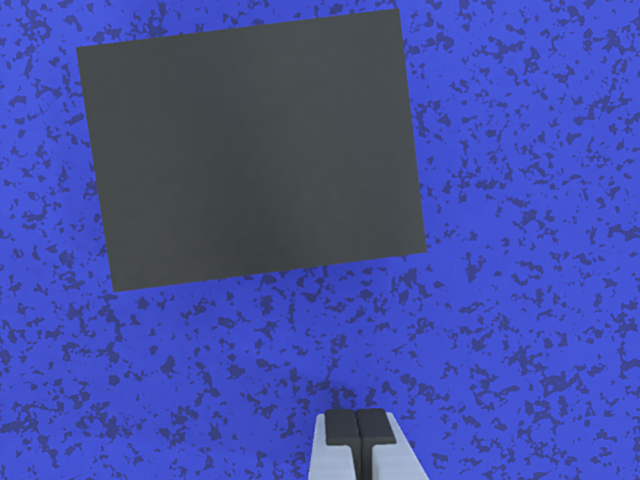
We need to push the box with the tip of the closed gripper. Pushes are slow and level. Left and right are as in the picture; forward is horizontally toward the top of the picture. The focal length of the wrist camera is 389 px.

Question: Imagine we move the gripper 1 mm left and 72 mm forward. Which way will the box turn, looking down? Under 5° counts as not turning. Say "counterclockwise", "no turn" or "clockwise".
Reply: counterclockwise

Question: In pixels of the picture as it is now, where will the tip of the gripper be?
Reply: [351, 178]

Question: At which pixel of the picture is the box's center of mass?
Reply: [263, 162]

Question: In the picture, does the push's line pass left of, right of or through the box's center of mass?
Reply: Right of it

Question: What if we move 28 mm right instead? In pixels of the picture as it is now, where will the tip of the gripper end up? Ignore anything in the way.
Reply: [459, 450]

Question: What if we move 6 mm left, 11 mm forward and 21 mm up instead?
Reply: [338, 459]
